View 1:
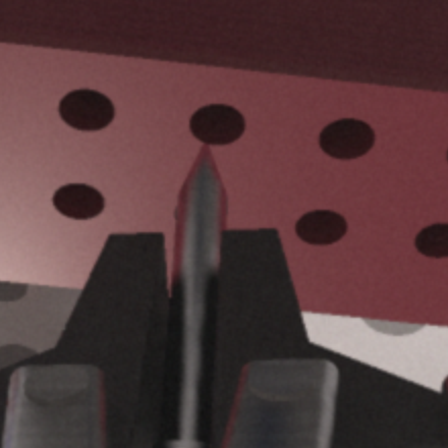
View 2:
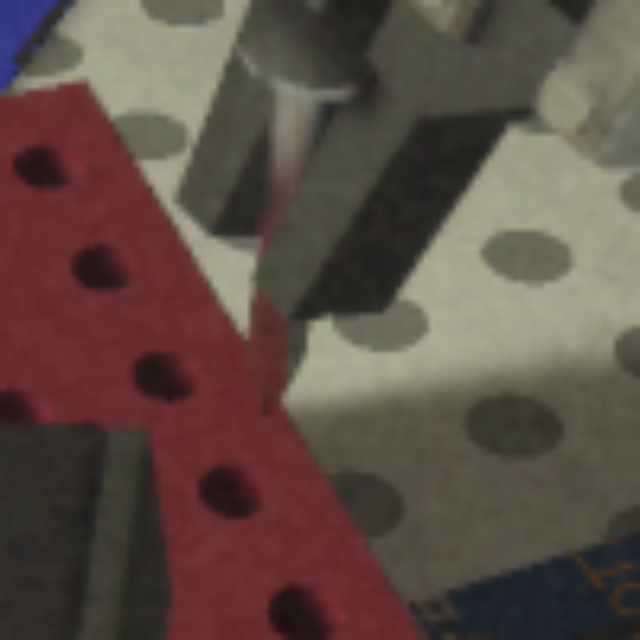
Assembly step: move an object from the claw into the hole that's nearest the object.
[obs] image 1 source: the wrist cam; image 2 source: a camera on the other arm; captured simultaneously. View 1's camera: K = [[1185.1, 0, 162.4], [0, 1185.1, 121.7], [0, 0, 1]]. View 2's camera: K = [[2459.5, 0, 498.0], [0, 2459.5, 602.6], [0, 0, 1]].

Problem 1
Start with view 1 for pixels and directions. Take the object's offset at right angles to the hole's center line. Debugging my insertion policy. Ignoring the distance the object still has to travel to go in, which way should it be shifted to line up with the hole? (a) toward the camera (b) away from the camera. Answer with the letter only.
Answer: b
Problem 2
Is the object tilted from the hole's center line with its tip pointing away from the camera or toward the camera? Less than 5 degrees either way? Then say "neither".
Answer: neither
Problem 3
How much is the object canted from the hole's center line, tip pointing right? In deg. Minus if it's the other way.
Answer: 1
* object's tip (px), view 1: (205, 146)
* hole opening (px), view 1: (217, 124)
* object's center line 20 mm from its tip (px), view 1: (197, 291)
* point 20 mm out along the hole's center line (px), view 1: (215, 257)
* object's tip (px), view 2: (267, 413)
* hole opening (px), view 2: (233, 490)
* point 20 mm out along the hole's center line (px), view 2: (254, 335)
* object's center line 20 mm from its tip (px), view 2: (288, 245)
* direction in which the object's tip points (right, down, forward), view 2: [-0.16, 0.63, 0.76]
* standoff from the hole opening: 7.4 mm
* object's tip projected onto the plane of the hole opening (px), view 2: (259, 468)
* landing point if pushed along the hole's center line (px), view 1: (206, 101)
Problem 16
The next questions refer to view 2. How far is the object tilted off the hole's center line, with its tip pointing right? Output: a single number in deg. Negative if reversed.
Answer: 1
